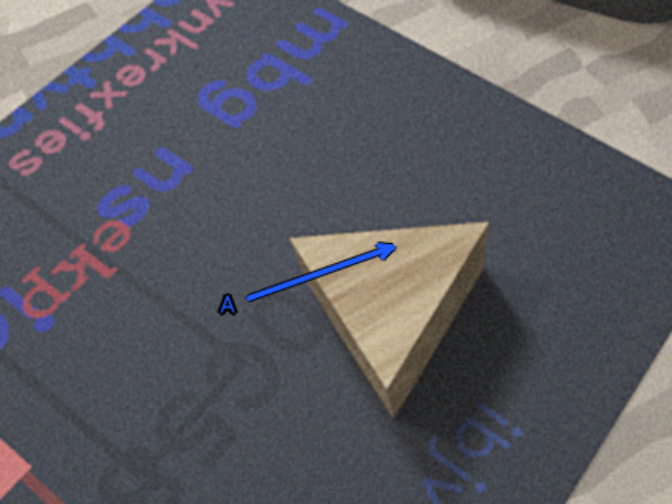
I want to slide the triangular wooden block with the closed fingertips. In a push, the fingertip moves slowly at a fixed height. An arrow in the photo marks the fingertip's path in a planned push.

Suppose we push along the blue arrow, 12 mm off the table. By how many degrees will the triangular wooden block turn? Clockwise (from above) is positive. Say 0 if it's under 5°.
59
